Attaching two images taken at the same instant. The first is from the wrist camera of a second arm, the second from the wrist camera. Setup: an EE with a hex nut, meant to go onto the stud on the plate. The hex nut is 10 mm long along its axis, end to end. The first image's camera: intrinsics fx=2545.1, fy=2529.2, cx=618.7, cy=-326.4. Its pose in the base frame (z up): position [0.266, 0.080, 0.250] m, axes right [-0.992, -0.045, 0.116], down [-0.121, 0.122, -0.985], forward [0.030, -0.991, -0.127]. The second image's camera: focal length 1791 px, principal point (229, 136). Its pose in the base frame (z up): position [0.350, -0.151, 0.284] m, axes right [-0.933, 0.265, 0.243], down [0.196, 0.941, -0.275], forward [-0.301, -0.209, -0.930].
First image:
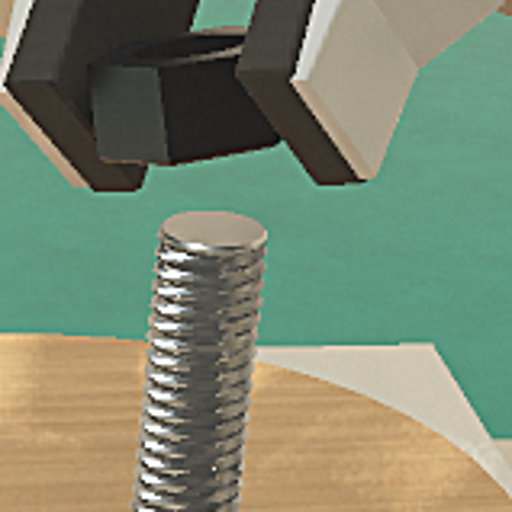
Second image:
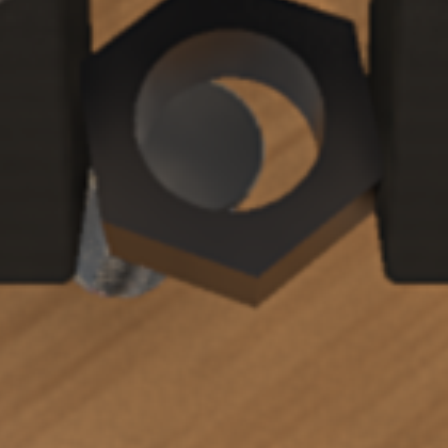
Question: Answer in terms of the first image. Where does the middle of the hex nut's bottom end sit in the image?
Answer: (204, 141)

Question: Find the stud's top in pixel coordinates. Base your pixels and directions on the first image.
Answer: (213, 228)

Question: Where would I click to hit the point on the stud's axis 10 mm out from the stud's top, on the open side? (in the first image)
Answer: (222, 139)

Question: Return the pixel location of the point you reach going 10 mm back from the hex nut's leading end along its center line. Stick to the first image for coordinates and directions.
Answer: (193, 48)

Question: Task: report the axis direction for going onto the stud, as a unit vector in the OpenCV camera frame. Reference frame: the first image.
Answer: [-0.12, 0.99, 0.13]

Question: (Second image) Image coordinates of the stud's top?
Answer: (196, 144)

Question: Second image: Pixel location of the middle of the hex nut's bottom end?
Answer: (229, 161)

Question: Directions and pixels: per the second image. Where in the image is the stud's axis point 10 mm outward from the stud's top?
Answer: (226, 108)

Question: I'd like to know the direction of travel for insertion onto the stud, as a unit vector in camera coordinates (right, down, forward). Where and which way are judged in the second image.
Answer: [-0.24, 0.28, 0.93]

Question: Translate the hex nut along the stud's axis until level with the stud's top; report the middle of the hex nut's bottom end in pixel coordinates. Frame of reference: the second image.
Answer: (196, 198)

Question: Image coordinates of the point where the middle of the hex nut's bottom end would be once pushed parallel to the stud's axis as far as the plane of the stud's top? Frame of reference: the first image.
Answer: (194, 240)

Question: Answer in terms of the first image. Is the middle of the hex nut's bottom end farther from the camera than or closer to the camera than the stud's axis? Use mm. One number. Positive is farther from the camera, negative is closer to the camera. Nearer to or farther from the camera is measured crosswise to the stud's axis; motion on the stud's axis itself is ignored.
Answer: -3.9

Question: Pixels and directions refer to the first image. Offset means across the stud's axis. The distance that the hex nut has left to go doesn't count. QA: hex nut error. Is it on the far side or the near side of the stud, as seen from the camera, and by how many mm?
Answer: Near side, 3.9 mm

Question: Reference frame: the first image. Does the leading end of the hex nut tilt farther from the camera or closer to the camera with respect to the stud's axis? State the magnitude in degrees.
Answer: 7 degrees closer

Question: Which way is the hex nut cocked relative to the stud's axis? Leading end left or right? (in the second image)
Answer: right

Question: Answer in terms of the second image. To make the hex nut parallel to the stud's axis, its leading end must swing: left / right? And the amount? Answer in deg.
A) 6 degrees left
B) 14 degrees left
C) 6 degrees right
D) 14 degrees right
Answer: B
